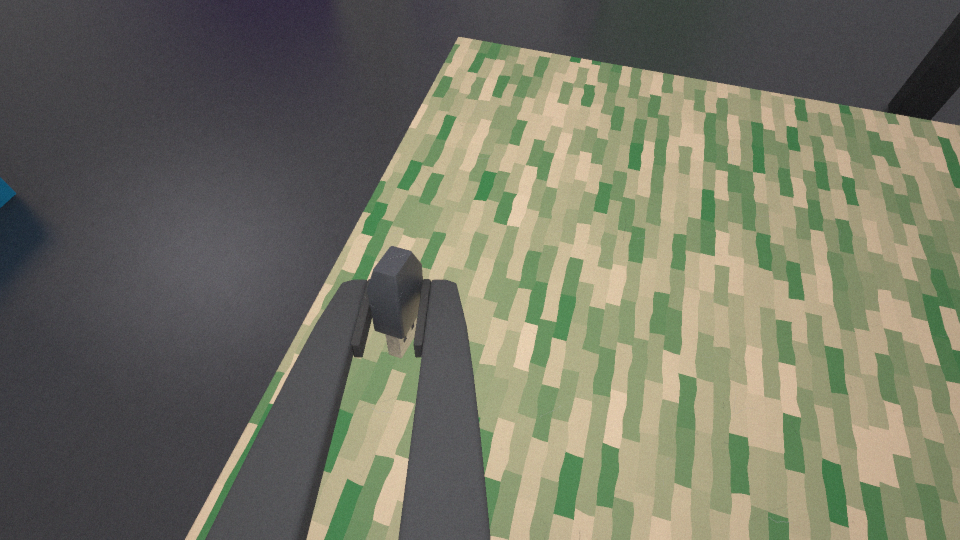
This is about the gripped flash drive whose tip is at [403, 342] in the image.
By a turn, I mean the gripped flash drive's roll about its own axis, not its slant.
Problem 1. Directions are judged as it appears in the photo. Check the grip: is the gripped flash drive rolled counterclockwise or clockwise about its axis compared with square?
Clockwise
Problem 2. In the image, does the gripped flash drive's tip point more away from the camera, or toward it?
Away
